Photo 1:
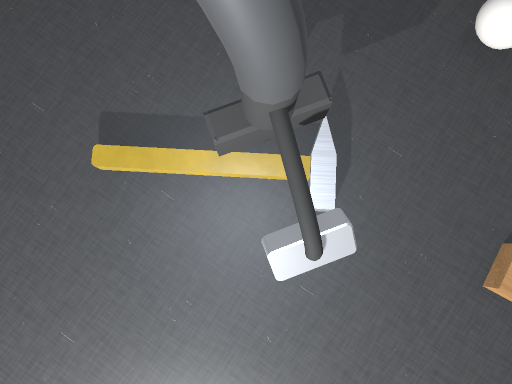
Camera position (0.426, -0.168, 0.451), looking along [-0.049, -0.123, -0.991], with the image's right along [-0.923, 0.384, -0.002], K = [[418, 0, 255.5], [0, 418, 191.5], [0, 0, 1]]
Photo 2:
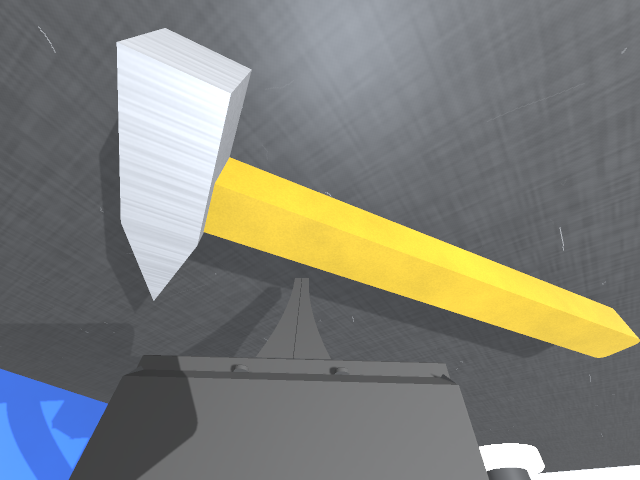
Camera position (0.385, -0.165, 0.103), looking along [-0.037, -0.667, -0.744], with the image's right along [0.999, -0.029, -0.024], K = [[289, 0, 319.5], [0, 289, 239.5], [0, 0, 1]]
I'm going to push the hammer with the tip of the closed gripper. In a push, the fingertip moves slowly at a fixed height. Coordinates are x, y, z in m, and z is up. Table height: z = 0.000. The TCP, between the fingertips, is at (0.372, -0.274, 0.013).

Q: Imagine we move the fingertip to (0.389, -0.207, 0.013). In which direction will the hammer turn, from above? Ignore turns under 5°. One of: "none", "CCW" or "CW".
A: CCW

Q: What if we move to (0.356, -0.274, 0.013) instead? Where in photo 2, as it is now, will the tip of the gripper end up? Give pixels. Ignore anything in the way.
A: (271, 283)
